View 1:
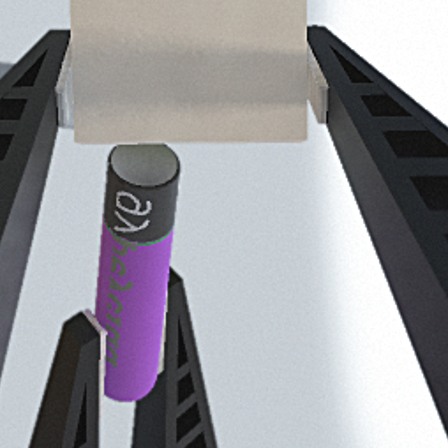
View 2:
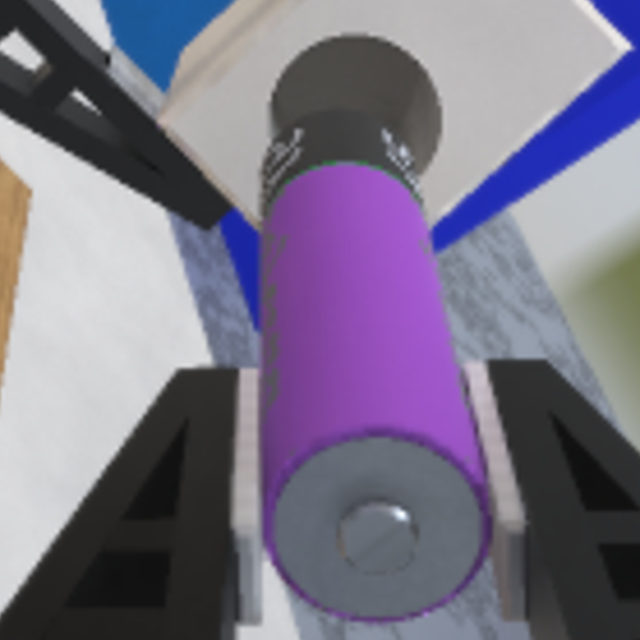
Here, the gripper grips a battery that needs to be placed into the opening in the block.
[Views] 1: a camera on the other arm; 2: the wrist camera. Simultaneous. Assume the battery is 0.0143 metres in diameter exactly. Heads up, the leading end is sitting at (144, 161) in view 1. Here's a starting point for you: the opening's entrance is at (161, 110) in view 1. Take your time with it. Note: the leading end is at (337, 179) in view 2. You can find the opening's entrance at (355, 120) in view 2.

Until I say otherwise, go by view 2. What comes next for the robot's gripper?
Swing the battery's tail end 11° up in the image, pivoting on its leading end. Shift the battery 2.0 mm right and 3.2 mm up in the image. Then slide it straight in.
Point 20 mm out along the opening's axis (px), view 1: (164, 211)
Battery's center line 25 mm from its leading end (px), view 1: (133, 268)
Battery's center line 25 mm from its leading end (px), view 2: (353, 320)
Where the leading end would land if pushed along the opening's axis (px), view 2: (334, 152)
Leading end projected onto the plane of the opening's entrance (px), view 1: (142, 107)
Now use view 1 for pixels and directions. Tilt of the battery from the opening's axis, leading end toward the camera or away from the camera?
Toward
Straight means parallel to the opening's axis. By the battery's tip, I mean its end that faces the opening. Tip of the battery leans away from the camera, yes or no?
No
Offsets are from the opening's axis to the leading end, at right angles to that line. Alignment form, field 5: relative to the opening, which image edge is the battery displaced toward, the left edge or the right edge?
Left edge
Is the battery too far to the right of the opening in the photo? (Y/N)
N
